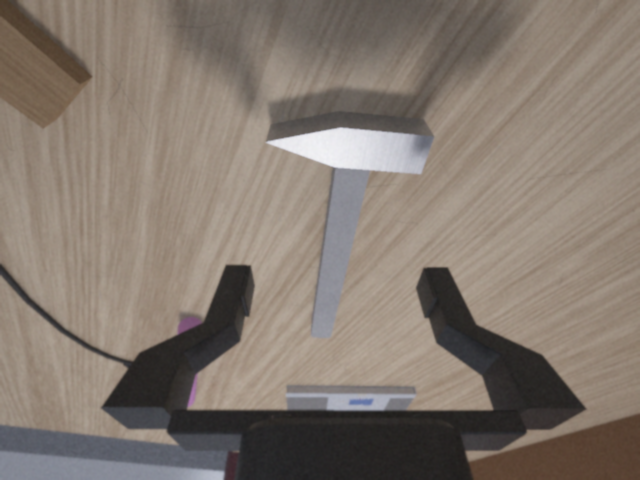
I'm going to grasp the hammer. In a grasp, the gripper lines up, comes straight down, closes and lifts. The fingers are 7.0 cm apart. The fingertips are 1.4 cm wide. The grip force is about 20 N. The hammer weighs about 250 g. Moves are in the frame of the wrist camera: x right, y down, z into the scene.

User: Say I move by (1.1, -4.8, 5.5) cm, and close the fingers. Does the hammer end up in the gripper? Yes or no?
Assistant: Yes

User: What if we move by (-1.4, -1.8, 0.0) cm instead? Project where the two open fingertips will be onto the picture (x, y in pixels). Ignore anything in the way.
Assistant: (221, 233) and (387, 235)

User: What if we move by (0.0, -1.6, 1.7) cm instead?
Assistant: (260, 236) and (407, 238)

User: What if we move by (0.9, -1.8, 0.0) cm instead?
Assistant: (275, 233) and (440, 236)

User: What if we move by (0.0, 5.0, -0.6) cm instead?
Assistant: (250, 401) and (423, 402)

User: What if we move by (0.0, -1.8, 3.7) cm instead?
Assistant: (267, 235) and (397, 237)

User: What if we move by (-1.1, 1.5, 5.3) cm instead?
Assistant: (253, 290) and (371, 291)

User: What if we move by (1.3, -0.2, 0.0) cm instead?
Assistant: (285, 271) and (450, 273)
